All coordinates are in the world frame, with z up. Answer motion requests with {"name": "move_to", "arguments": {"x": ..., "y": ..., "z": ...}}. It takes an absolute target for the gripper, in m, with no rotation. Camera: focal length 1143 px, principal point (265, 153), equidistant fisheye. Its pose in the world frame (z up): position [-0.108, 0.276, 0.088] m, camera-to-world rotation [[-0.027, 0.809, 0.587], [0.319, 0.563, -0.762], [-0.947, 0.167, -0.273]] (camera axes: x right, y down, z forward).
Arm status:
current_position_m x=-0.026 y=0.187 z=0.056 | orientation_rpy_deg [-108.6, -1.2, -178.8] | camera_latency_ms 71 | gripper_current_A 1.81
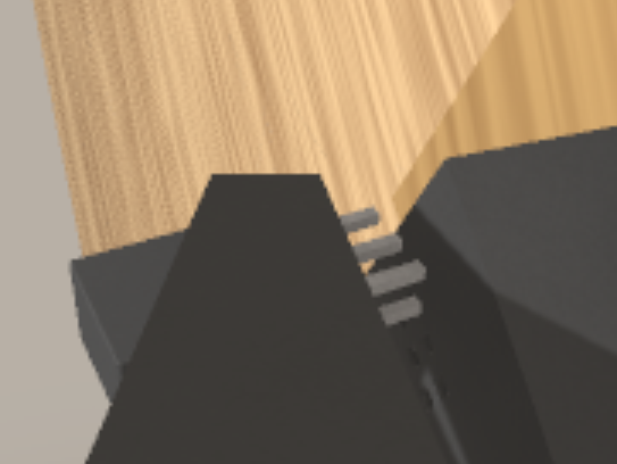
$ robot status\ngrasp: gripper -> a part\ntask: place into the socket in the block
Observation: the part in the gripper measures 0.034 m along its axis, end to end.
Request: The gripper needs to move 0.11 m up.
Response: {"name": "move_to", "arguments": {"x": -0.026, "y": 0.187, "z": 0.166}}

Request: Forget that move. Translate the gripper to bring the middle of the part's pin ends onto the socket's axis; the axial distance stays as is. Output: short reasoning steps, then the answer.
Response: Now at x=-0.026 y=0.187 z=0.056
Move by x=0.011 y=0.004 z=0.000
x: -0.026 + 0.011 = -0.015
y: 0.187 + 0.004 = 0.191
z: 0.056 + 0.000 = 0.056
Answer: {"name": "move_to", "arguments": {"x": -0.015, "y": 0.191, "z": 0.056}}
